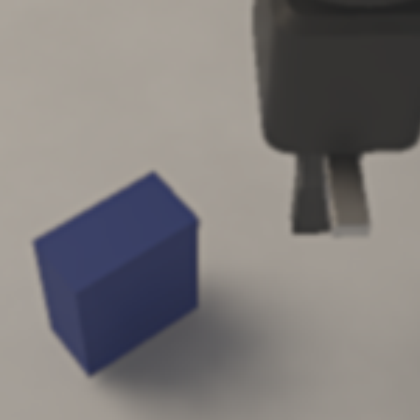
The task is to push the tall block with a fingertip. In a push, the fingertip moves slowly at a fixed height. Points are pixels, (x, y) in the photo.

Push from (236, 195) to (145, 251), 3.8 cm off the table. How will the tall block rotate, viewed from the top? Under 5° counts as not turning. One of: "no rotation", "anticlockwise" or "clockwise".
no rotation
